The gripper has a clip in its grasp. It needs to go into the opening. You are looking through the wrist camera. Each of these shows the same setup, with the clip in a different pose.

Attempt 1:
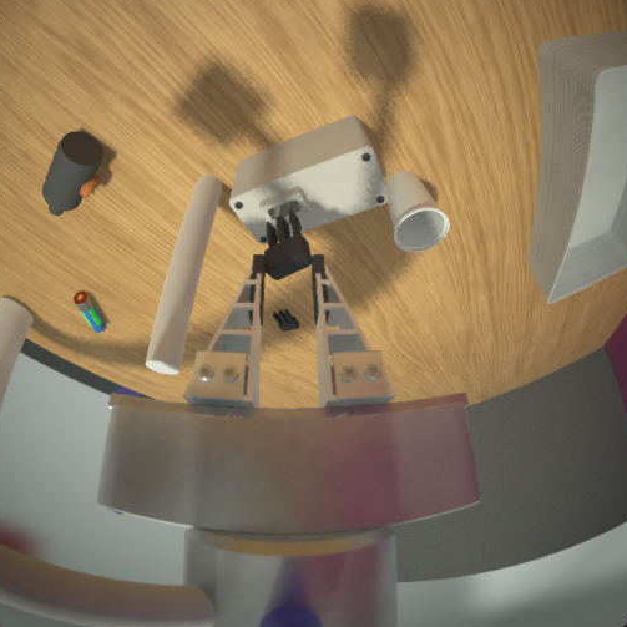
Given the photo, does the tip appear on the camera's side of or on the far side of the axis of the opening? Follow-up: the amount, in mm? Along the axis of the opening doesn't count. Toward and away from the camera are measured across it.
2.7 mm to the camera's side
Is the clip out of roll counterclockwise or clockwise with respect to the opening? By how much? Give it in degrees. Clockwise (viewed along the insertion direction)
6° counterclockwise
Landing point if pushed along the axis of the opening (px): [282, 206]
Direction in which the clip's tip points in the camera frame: [-0.10, -0.74, 0.67]

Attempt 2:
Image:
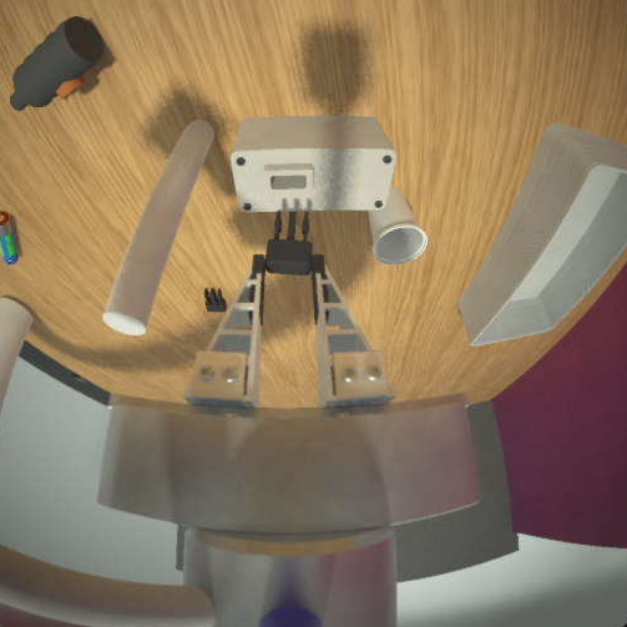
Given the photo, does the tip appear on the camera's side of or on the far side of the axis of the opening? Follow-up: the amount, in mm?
13.4 mm to the far side
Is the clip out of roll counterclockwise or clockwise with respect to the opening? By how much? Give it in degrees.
2° clockwise
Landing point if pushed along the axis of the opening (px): [292, 202]
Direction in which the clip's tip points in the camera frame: [0.08, -0.81, 0.58]

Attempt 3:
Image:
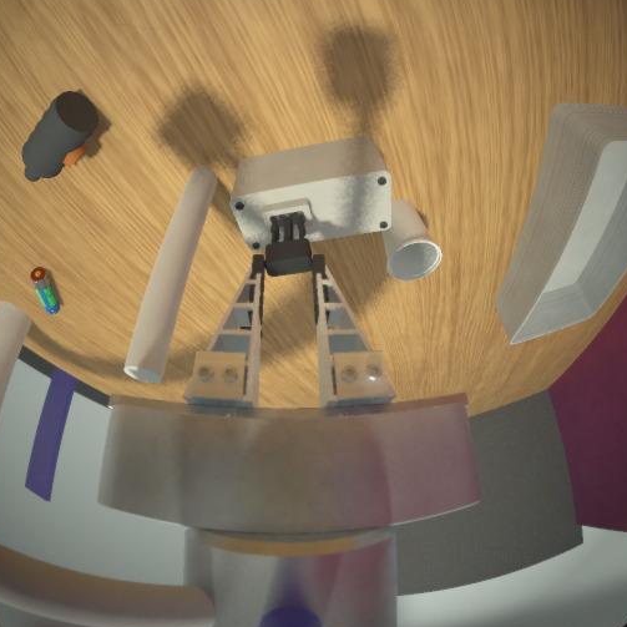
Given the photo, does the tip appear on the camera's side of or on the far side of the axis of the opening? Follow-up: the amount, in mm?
0.1 mm to the far side
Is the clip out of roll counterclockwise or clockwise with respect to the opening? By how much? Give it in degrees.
0°
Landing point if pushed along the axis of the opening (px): [288, 219]
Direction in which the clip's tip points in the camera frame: [0.01, -0.72, 0.69]

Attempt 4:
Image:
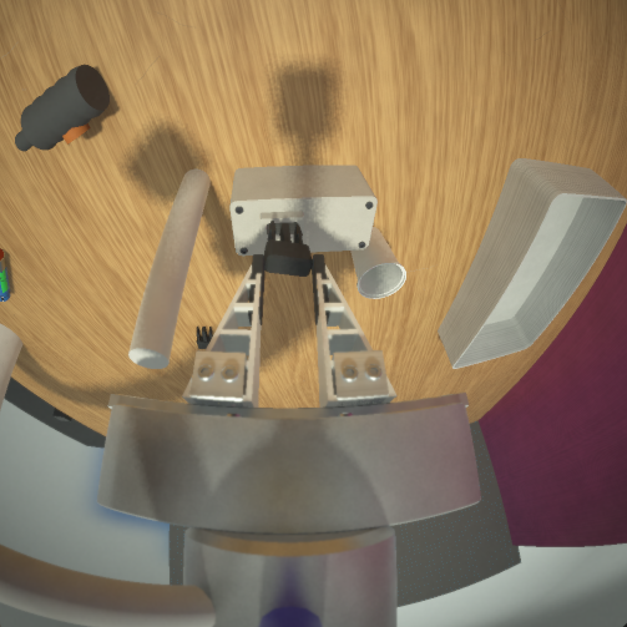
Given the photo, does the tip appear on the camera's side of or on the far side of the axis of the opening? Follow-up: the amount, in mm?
7.7 mm to the camera's side
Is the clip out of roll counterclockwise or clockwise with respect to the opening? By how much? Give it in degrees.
13° clockwise
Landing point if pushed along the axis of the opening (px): [282, 217]
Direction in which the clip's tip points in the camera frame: [-0.07, -0.60, 0.80]

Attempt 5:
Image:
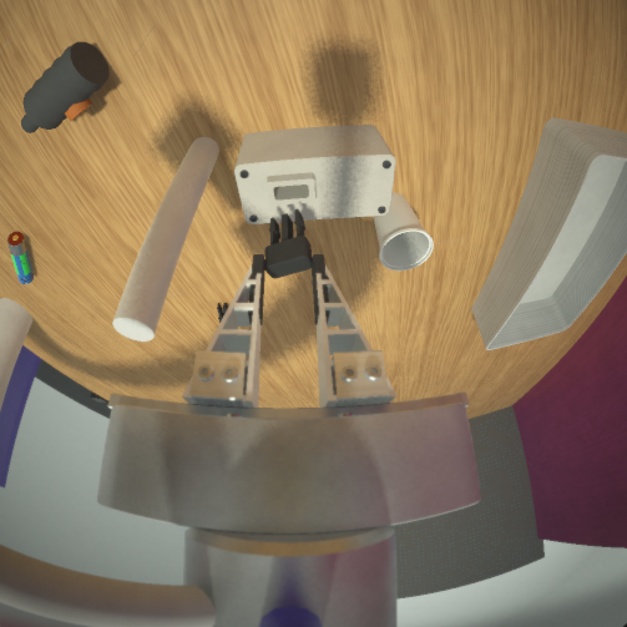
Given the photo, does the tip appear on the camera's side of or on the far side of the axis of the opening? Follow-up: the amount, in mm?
9.1 mm to the far side
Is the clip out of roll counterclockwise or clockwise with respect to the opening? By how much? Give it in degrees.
19° counterclockwise
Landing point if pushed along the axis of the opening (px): [287, 206]
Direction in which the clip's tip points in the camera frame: [-0.02, -0.77, 0.63]

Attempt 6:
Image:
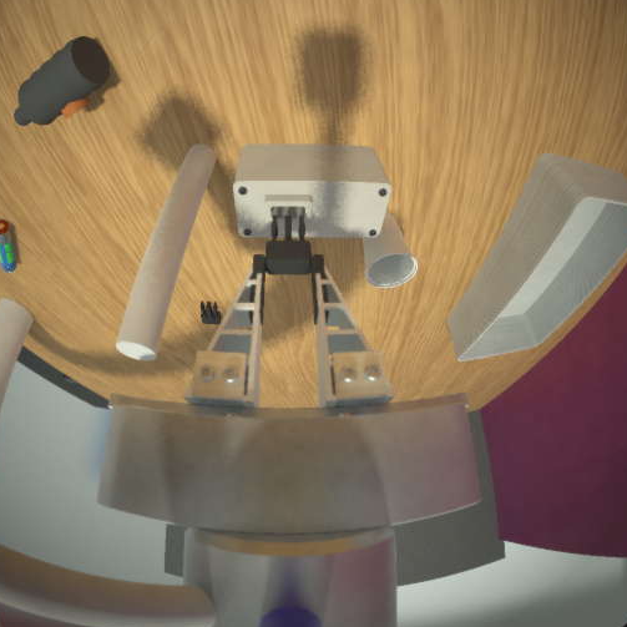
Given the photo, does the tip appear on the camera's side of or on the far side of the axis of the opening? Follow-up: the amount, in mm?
0.0 mm
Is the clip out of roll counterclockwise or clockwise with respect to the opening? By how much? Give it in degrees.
0°
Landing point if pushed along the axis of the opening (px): [288, 212]
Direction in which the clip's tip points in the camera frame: [0.00, -0.74, 0.67]

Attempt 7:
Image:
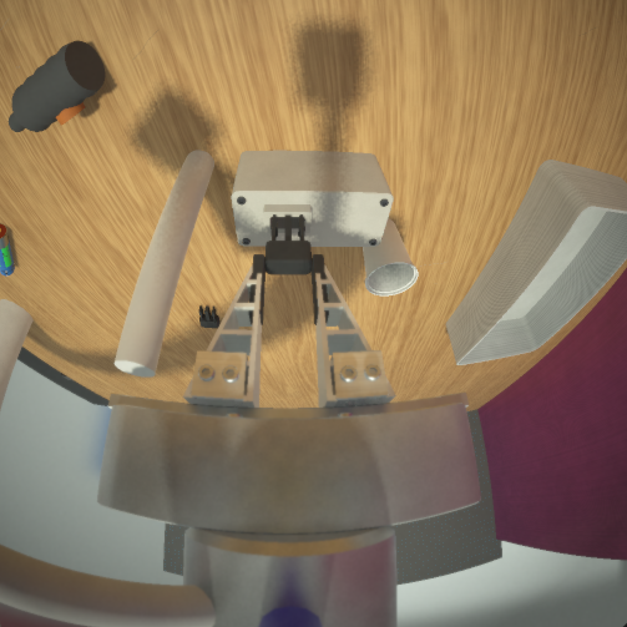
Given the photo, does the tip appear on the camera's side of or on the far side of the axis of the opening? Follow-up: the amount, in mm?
2.3 mm to the camera's side
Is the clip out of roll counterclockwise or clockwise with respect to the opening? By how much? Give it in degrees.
0°
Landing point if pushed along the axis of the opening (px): [287, 219]
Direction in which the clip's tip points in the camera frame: [0.00, -0.75, 0.67]

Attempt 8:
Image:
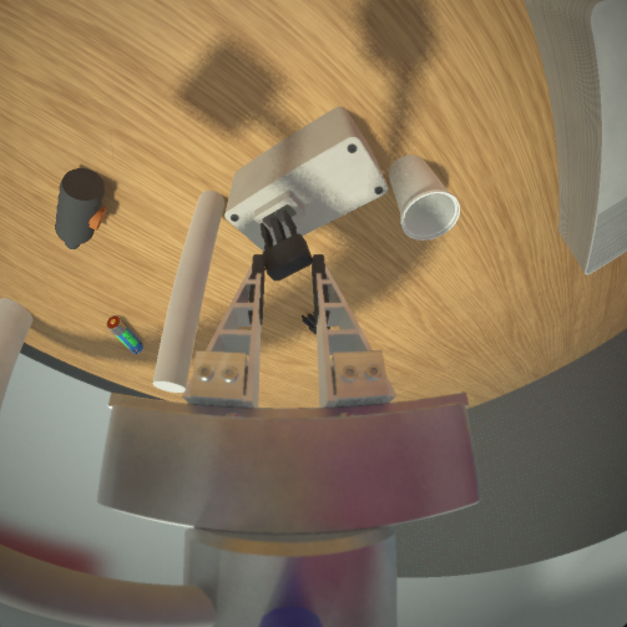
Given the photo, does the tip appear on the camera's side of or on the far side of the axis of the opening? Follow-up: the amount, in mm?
2.0 mm to the camera's side
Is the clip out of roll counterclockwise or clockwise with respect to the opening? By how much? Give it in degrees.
9° clockwise
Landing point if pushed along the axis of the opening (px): [276, 213]
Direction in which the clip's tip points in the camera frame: [-0.22, -0.72, 0.66]
